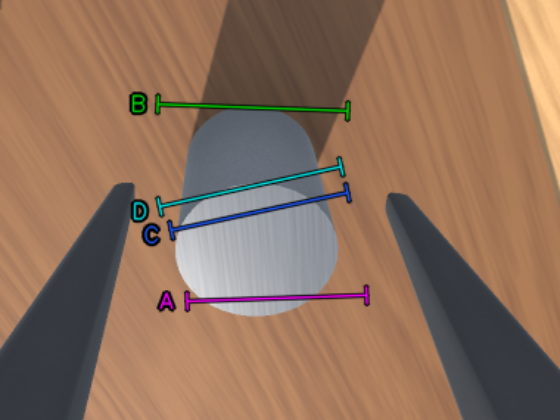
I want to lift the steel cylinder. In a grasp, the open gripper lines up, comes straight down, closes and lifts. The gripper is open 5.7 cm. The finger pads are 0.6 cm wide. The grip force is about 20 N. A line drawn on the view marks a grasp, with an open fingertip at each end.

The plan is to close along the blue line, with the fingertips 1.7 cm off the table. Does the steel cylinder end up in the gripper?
Yes.
